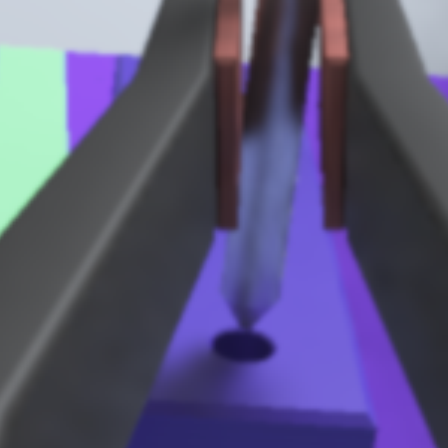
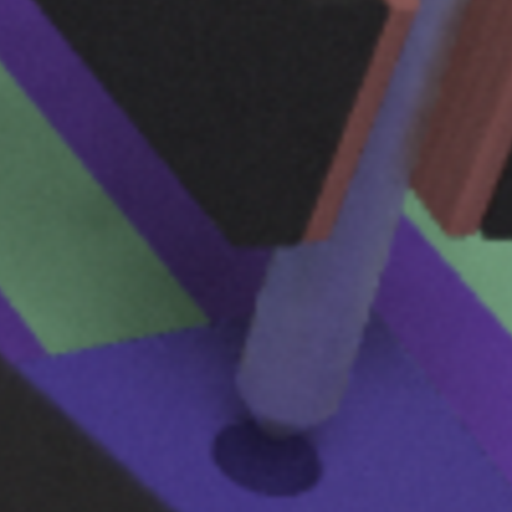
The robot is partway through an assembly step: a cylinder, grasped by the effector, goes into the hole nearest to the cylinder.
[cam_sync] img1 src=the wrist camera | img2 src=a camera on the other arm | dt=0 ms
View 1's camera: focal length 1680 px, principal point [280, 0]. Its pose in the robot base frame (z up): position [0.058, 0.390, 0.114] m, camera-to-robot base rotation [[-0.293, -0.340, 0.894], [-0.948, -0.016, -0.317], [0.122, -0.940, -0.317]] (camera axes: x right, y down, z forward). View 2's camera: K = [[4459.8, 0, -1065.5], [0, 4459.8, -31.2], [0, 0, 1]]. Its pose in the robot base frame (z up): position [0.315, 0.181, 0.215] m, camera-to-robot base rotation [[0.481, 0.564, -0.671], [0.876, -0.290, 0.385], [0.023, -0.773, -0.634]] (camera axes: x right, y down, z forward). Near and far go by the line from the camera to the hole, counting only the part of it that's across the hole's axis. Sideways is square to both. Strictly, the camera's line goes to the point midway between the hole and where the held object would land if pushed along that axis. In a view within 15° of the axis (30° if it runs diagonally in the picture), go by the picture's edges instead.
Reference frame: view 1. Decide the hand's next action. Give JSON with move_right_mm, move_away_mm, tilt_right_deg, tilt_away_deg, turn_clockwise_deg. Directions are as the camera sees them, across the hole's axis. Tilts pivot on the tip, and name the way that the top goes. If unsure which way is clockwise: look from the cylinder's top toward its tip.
{"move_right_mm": 0.0, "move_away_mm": -0.1, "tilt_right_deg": 0, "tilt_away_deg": 0, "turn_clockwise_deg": 0}
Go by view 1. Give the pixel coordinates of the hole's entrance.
[243, 344]
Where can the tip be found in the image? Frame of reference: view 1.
[245, 325]
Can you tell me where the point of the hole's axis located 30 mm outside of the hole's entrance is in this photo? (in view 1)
[280, 59]
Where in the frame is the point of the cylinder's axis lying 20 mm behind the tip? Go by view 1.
[270, 137]
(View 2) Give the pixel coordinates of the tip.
[275, 430]
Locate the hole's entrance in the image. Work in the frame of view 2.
[267, 454]
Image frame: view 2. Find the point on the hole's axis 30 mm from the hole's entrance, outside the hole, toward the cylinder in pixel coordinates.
[385, 63]
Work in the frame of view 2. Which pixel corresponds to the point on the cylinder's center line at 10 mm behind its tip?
[313, 306]
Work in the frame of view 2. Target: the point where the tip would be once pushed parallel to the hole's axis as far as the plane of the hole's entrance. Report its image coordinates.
[267, 456]
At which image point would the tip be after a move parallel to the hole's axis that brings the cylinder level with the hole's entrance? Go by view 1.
[243, 344]
